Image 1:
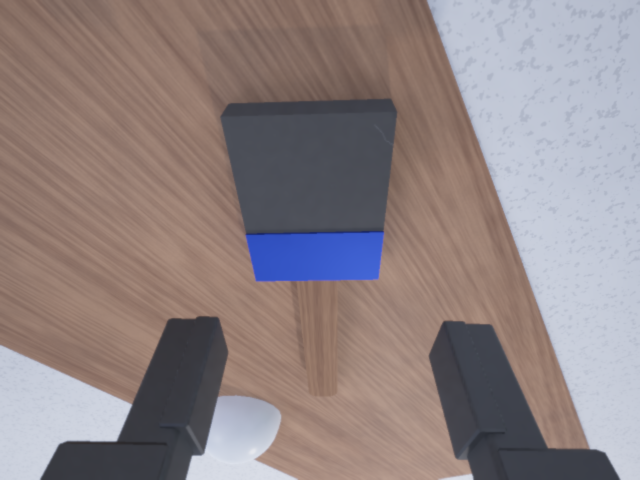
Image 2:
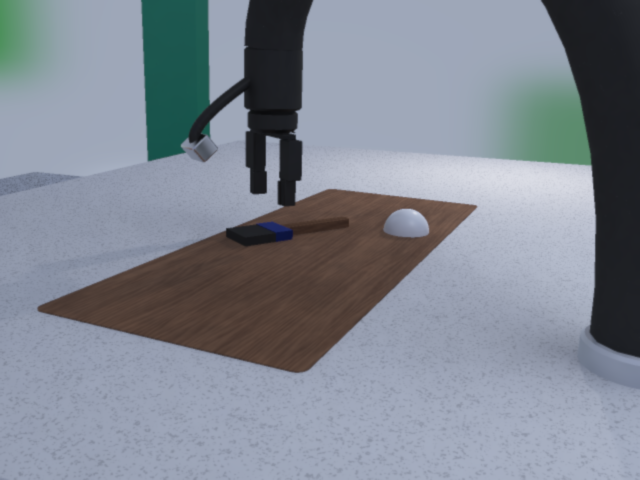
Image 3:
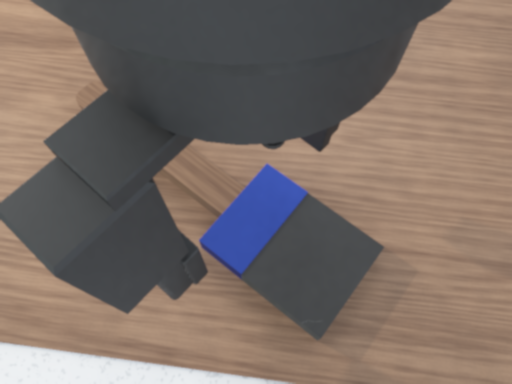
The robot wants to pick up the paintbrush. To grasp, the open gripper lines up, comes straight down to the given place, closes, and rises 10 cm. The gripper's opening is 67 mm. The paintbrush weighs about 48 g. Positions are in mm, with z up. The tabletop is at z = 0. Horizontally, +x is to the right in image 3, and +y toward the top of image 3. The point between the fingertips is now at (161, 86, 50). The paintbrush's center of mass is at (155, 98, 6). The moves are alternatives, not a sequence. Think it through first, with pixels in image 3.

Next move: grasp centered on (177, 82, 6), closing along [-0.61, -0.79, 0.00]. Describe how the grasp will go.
Open fingertips: (239, 291) and (319, 188)
Their height above the table: 6 mm
Way in: clear.
The fingers overlap it by 7 mm from their tips.
Width at the pads: 52 mm
Once gripped, the pads press on it head-on.
Weight: about 48 g
Center of mass: (236, 206), 26 mm horizontally from the middle of where it's gripped
The pads can hold that.
Answer: It's held firmly, and lifts cleanly.

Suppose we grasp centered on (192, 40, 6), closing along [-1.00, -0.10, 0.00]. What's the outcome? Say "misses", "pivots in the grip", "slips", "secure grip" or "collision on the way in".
Open fingertips: (244, 333) and (390, 319)
Their height above the table: 6 mm
Way in: clear.
The fingers overlap it by 6 mm from their tips.
They meet a corner or a slope.
That's too steep for friction to hold.
Answer: slips

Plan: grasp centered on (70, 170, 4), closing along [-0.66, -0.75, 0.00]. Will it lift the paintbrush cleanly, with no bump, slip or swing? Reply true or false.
Open fingertips: (46, 128) and (136, 58)
Their height above the table: 4 mm
Way in: clear.
The fingers overlap it by 8 mm from their tips.
Width at the pads: 17 mm
Once gripped, the pads press on it head-on.
Weight: about 48 g
Center of mass: (236, 206), 108 mm horizontally from the middle of where it's gripped
The pads can hold that.
Answer: true

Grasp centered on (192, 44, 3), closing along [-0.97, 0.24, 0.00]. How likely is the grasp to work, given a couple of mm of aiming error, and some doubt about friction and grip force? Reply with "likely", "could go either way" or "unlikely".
Open fingertips: (244, 299) and (386, 335)
Their height above the table: 3 mm
Way in: a finger hits the paintbrush at (239, 272).
Answer: unlikely

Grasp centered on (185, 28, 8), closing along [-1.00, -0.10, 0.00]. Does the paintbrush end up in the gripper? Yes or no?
Open fingertips: (226, 360) and (376, 345)
Their height above the table: 8 mm
Way in: clear.
The fingers overlap it by 4 mm from their tips.
They only catch its edge, so the first finger pushes it aside.
Answer: No

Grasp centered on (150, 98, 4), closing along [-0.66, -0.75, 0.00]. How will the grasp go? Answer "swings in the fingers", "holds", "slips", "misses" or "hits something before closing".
Open fingertips: (181, 255) and (270, 164)
Their height above the table: 4 mm
Way in: clear.
The fingers overlap it by 9 mm from their tips.
Width at the pads: 52 mm
Once gripped, the pads press on it head-on.
Weight: about 48 g
Center of mass: (236, 206), 1 mm horizontally from the middle of where it's gripped
The pads can hold that.
Answer: holds

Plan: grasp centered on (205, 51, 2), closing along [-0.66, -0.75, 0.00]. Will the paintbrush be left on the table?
Open fingertips: (298, 359) and (382, 250)
Their height above the table: 2 mm
Way in: clear.
The fingers overlap it by 10 mm from their tips.
Width at the pads: 52 mm
Once gripped, the pads press on it head-on.
Weight: about 48 g
Center of mass: (236, 206), 67 mm horizontally from the middle of where it's gripped
The pads can hold that.
Answer: No.
